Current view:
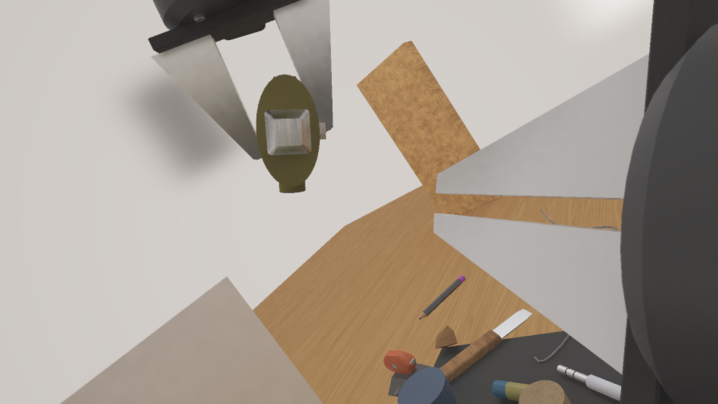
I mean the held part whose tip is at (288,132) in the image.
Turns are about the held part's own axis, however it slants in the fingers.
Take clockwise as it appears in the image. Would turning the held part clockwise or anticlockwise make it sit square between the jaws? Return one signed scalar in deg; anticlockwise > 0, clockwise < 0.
20
